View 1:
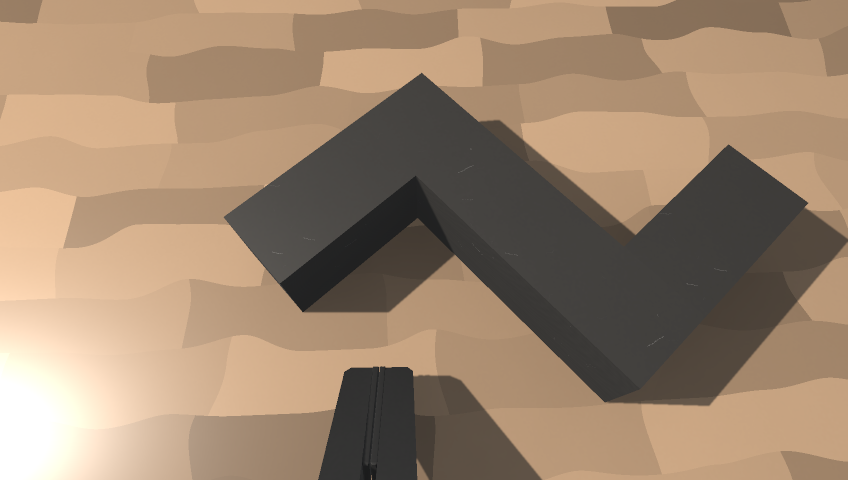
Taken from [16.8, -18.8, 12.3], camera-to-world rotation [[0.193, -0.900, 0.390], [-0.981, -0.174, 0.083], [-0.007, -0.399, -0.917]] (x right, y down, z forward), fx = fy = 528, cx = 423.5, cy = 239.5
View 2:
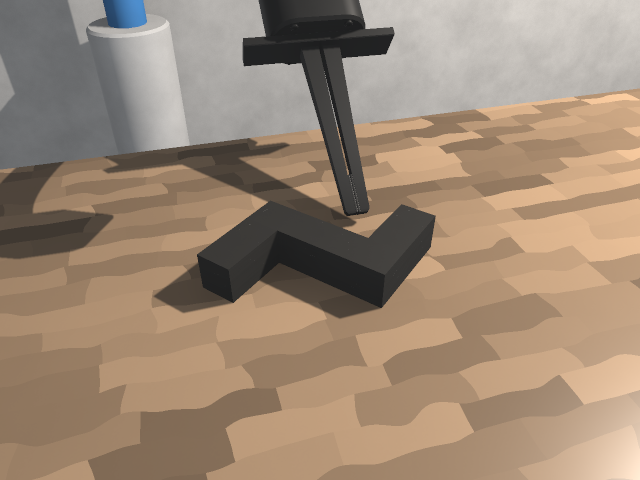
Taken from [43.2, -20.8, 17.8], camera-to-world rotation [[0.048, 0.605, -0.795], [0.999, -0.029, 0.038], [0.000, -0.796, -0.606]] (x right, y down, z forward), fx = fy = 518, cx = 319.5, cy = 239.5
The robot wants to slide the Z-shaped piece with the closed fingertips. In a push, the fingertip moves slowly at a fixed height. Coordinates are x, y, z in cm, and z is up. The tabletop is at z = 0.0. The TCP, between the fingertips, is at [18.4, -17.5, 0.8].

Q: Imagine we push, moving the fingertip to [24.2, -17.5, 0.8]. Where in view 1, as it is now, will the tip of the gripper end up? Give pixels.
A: [433, 150]

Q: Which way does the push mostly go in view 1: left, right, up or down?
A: up

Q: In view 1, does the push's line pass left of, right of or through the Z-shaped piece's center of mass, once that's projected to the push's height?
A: Left of it

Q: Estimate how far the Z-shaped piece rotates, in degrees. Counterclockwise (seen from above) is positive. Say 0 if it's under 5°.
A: -19
